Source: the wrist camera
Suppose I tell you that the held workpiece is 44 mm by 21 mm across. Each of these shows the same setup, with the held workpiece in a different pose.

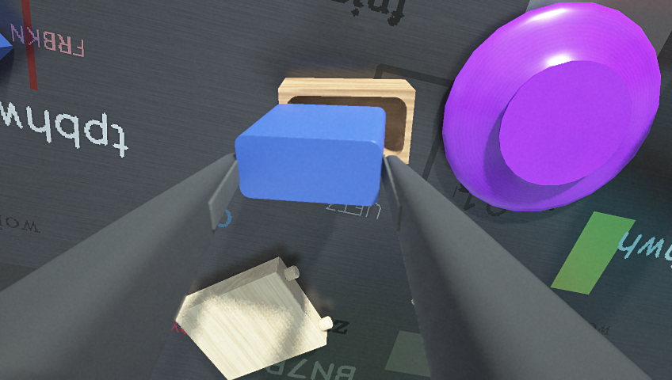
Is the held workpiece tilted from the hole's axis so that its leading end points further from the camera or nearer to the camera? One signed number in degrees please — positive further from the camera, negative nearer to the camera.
0
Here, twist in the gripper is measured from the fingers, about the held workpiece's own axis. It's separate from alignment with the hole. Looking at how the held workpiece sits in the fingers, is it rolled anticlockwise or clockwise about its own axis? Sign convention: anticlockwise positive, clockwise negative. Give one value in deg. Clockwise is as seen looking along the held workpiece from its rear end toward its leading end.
1
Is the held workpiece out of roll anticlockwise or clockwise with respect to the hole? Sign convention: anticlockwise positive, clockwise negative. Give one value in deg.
1
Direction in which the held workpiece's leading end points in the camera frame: [0.15, -0.42, 0.90]

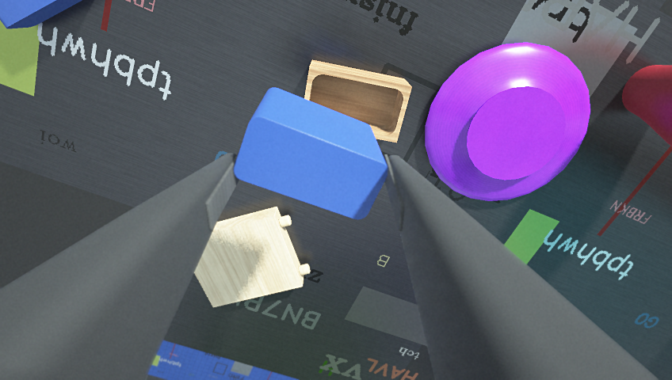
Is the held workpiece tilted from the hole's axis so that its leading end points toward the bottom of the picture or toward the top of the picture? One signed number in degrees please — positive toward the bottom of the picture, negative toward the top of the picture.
0
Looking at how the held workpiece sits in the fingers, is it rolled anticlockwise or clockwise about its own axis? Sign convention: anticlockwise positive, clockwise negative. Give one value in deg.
-22
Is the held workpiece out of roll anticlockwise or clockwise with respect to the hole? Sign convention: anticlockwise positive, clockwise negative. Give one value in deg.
-11
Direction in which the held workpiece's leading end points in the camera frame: [-0.04, -0.43, 0.90]

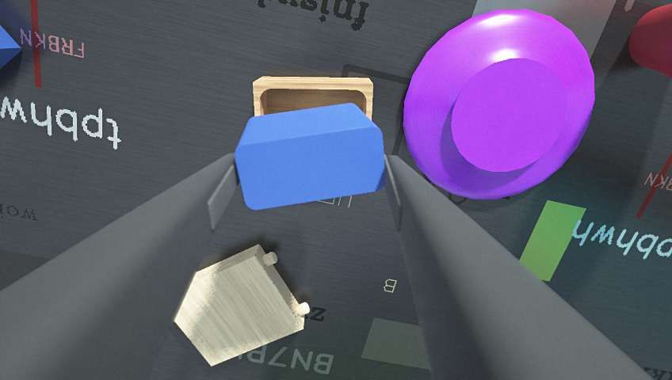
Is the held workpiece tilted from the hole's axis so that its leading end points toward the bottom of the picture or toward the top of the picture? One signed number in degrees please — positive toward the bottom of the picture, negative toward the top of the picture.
0
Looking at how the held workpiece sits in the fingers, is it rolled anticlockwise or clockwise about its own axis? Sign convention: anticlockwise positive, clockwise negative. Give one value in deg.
8
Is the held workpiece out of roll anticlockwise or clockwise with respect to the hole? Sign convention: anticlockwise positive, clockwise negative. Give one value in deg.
8
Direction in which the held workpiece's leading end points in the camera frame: [-0.12, -0.37, 0.92]

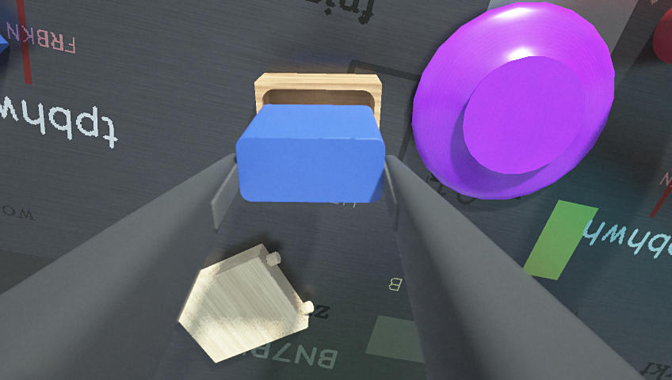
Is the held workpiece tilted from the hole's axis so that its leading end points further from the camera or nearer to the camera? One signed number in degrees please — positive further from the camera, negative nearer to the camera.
0
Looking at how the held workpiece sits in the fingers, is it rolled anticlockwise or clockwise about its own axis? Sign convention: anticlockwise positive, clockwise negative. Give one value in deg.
0
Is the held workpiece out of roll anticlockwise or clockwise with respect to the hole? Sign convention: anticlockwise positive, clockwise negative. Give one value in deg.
0
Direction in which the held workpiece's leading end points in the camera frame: [0.00, -0.43, 0.90]

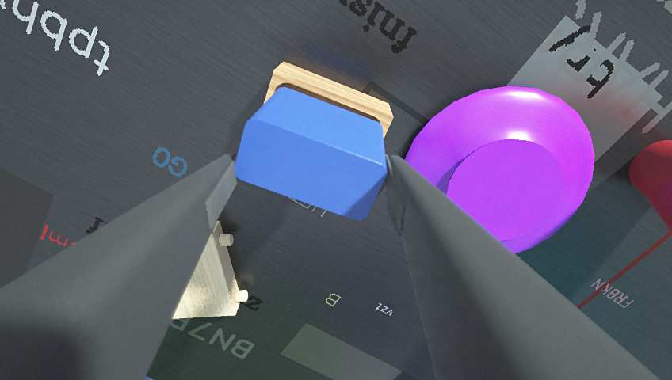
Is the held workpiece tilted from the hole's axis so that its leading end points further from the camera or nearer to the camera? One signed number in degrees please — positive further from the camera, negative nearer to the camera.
-1
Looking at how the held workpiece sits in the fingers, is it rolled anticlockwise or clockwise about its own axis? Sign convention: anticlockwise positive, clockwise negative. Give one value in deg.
-19
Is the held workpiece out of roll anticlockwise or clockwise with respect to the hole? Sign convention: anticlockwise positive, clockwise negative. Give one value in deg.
1
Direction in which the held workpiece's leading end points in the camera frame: [0.08, -0.45, 0.89]

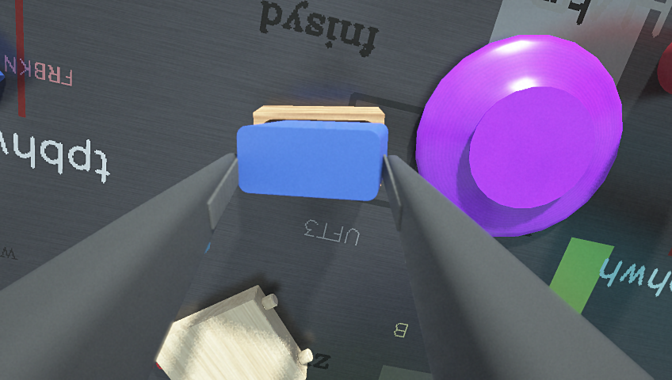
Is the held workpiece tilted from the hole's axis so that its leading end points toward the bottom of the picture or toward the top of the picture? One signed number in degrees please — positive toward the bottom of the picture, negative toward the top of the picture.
6
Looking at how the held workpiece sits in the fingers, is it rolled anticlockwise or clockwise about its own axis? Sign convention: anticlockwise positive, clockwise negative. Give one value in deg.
-1
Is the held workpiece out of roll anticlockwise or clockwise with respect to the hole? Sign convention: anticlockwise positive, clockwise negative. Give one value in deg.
0
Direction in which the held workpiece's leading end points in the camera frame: [0.18, -0.21, 0.96]

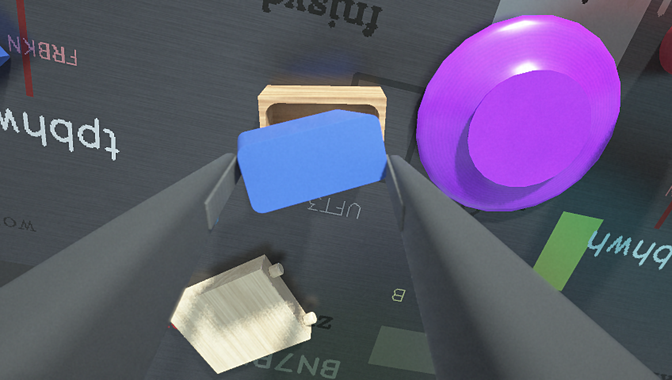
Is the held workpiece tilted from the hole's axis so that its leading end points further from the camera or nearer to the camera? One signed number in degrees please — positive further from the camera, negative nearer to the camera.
14
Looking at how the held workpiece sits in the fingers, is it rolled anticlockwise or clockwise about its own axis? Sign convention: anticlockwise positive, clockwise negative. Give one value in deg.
13
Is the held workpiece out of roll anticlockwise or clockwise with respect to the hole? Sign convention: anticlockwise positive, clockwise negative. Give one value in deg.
12
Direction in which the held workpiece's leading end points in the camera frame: [-0.24, -0.23, 0.94]

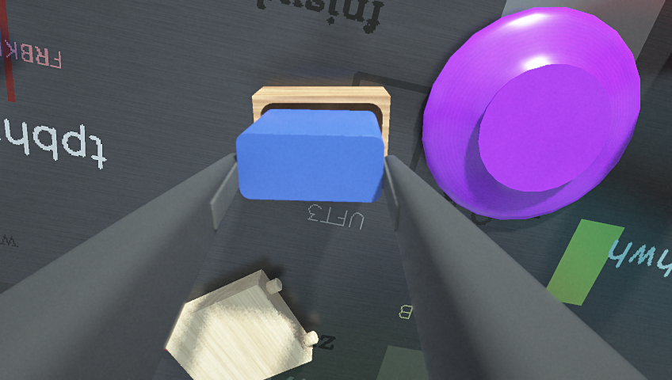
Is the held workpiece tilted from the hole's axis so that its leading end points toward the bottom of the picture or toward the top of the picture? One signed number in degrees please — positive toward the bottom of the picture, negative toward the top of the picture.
1
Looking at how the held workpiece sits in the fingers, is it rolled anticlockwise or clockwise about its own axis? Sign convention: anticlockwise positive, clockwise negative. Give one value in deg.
0
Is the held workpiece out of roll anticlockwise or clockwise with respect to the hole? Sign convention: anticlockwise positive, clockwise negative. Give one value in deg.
-1
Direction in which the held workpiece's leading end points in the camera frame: [0.04, -0.36, 0.93]
